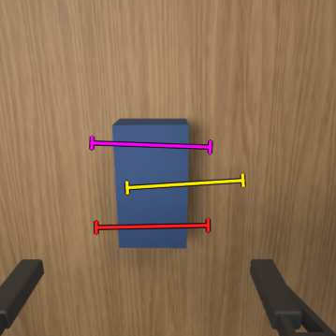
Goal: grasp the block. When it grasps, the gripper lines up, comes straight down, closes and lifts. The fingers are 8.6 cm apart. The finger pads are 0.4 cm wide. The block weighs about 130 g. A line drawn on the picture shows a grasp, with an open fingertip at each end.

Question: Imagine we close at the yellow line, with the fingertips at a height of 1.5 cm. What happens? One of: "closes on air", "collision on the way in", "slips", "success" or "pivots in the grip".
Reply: collision on the way in
